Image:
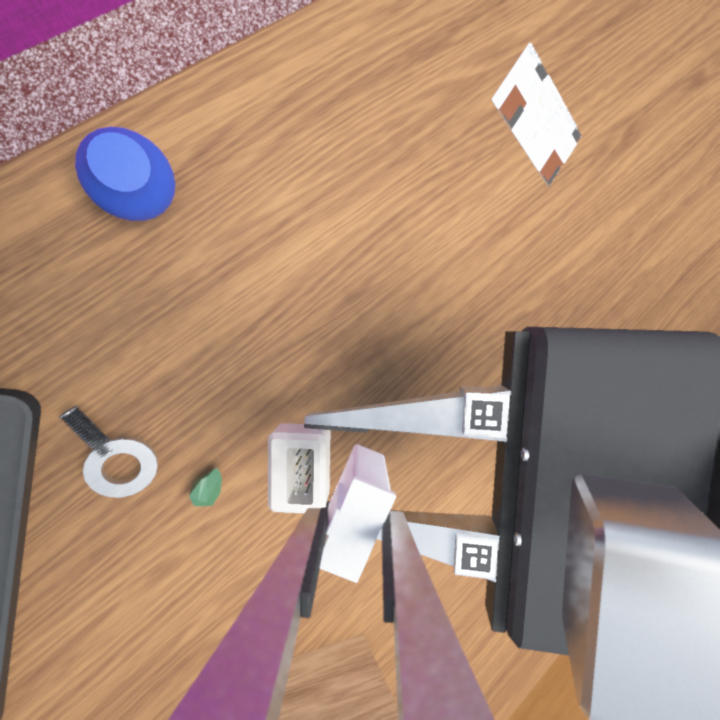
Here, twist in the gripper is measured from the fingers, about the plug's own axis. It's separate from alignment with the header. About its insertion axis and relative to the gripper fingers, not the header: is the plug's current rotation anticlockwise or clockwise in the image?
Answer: clockwise
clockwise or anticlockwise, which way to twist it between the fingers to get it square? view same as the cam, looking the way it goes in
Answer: anticlockwise
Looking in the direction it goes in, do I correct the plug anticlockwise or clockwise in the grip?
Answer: anticlockwise
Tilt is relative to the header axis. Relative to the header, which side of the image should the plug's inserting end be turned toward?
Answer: Right
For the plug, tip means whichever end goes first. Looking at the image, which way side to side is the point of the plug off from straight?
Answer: Left
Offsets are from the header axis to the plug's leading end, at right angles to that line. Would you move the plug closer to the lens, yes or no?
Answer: No
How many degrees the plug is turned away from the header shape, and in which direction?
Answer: 21.1° clockwise
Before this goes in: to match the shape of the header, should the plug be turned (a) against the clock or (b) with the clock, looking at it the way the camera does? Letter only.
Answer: a
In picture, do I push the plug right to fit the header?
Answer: No
